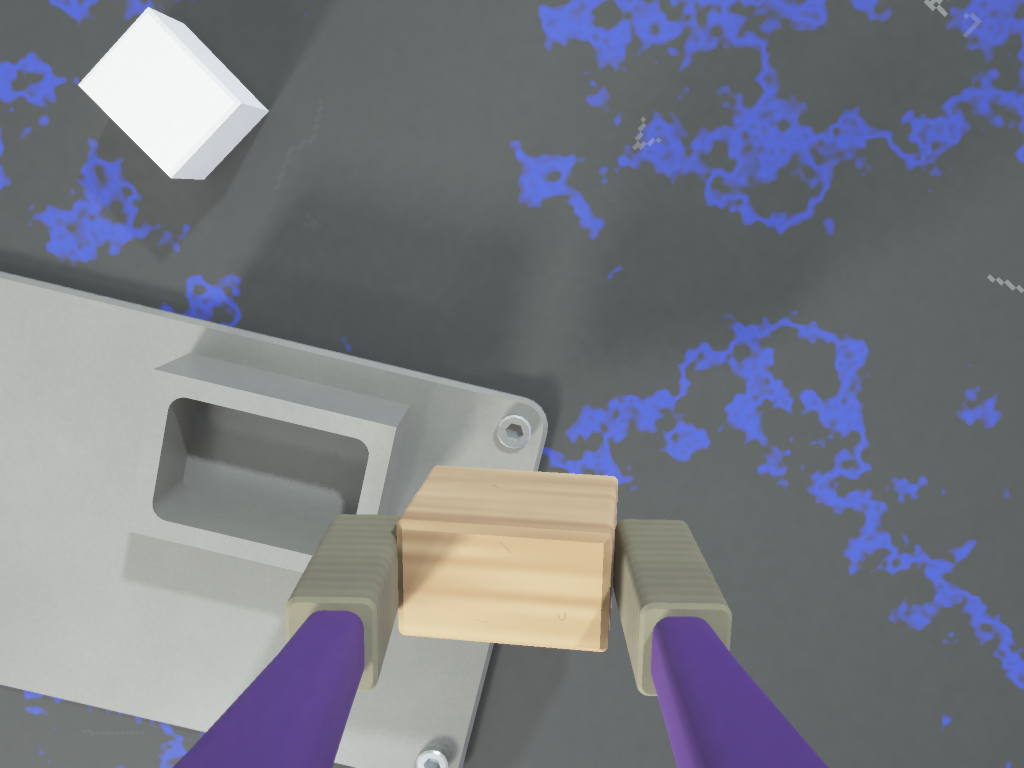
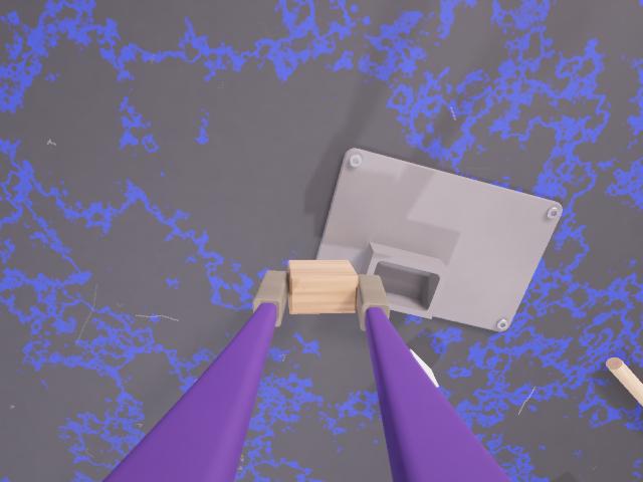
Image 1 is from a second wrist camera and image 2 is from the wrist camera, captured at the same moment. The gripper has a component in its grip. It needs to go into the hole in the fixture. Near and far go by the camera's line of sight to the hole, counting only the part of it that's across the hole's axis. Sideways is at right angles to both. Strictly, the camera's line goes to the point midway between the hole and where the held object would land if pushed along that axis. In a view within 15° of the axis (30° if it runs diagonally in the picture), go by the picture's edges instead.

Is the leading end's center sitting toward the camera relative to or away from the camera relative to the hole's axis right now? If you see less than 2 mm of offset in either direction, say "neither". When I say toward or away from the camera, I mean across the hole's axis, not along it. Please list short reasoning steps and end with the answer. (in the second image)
The second image: leading end at (317, 276), hole at (403, 286)
The first image: leading end at (523, 520), hole at (259, 480)
Let g be the gap along the axis, d the offset away from the second image's camera, and s the offset to the right in the second image
s ≈ -37.2 mm
In the second image it looks -20.9 mm out along the axis: 0.46 g + 0.86 d + 0.19 s = -20.9
In the first image it looks -22.1 mm out along the axis: 0.4 g - 0.43 d + 0.81 s = -22.1
Solving: g = 1.8 mm, d = -17.0 mm
So: Toward
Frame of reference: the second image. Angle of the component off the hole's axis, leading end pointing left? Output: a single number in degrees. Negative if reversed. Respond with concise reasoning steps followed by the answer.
Leading end at (317, 276)
20 mm back along its center line: (323, 293)
If it were straight, that would be at (318, 295)
The difference has a component of 5.9 px right
At about 2.42 px/mm, that's 5.9 / 2.42 = 2.4 mm
Its rear end leans asin(2.4 / 20) = 7° that way, so its leading end points left
So: 7
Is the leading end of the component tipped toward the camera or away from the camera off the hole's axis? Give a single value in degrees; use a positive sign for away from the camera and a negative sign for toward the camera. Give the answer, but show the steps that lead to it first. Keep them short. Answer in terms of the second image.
If it were straight, the component would be seen about 23° from end-on
It's seen about 21° from end-on
Its rear end leans 23 - 21 = 2° toward the camera, so its leading end points away from the camera
So: 2
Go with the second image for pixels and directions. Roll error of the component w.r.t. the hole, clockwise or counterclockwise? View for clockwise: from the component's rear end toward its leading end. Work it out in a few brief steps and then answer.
Across its leading end, its midline runs from (289, 276) to (345, 276)
Matched to the hole, that would run from (290, 271) to (344, 282)
So it's rolled about 12° counterclockwise
So: Counterclockwise
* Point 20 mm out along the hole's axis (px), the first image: (215, 524)
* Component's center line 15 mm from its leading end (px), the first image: (509, 563)
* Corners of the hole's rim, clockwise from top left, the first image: (170, 394), (371, 442), (345, 563), (149, 517)
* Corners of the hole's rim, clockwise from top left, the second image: (378, 259), (441, 275), (427, 312), (365, 297)
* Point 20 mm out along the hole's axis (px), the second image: (413, 306)
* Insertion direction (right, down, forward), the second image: [-0.01, -0.30, 0.95]
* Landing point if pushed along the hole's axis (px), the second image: (317, 274)
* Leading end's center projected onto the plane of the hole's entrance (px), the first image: (524, 516)
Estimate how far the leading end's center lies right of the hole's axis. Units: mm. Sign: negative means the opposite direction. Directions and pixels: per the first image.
38.6
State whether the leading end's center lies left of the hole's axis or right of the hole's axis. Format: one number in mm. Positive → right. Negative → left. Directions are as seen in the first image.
38.6
